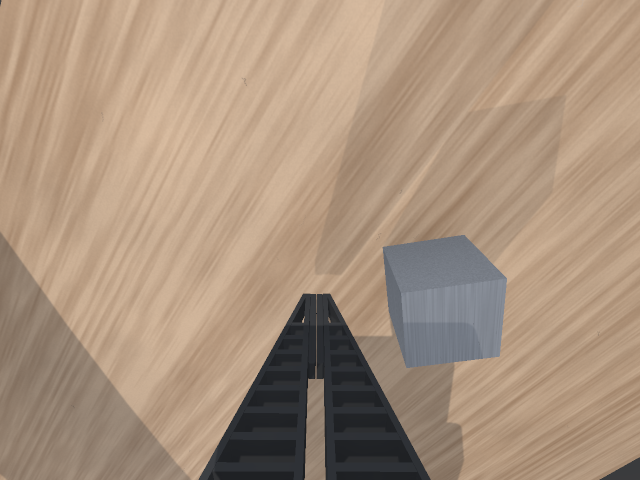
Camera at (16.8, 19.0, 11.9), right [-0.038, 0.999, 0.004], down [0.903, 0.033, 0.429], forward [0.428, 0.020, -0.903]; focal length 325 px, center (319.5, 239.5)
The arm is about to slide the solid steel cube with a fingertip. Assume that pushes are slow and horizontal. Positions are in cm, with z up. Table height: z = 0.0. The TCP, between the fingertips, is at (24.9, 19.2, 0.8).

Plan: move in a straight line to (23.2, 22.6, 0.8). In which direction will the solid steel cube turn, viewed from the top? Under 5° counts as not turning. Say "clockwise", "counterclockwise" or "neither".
clockwise
